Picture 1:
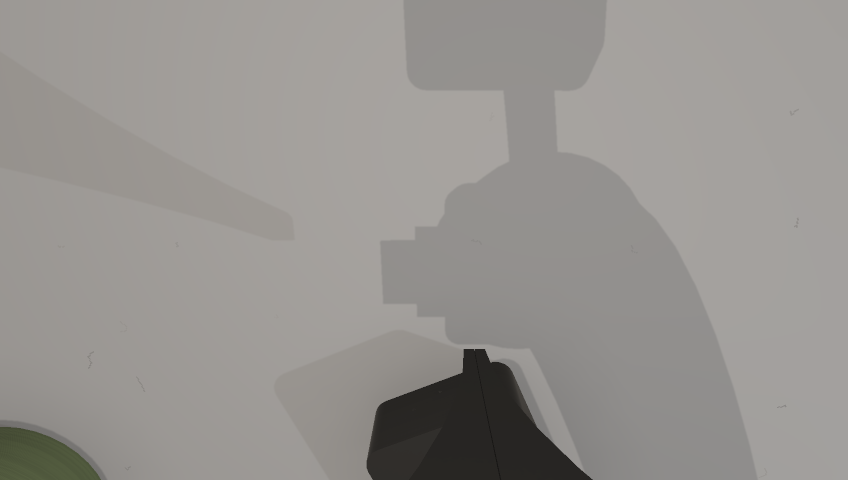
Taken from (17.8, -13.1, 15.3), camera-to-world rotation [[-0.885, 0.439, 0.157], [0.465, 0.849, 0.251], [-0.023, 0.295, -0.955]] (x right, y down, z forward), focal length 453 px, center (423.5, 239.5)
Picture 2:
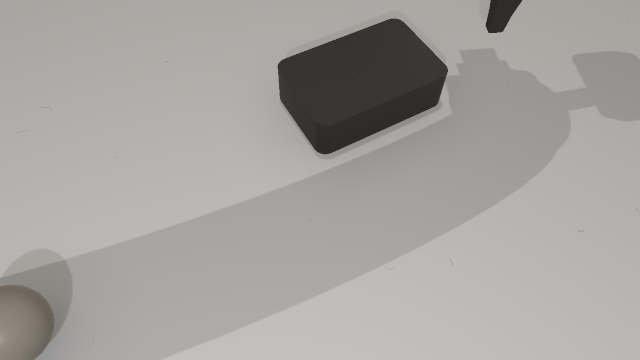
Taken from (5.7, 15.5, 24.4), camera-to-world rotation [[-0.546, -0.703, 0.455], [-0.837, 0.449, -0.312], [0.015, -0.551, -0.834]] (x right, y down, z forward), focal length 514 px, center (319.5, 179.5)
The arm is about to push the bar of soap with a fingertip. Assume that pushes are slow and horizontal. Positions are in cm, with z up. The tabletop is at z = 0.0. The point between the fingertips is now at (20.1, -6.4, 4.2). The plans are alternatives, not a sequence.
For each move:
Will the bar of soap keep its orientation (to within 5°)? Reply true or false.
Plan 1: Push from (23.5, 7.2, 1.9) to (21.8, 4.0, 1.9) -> false
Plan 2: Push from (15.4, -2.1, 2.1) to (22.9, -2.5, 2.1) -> false
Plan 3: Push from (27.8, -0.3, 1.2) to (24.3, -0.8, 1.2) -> false
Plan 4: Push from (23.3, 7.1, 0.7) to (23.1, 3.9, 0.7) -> true
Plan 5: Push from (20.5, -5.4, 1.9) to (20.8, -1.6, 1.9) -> false
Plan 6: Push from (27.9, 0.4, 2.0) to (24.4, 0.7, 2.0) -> true
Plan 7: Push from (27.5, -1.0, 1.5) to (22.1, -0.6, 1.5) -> false
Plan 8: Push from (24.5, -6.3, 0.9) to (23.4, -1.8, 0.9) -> true
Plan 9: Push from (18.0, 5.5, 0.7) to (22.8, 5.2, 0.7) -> false
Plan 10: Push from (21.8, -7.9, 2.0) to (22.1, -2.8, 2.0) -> true
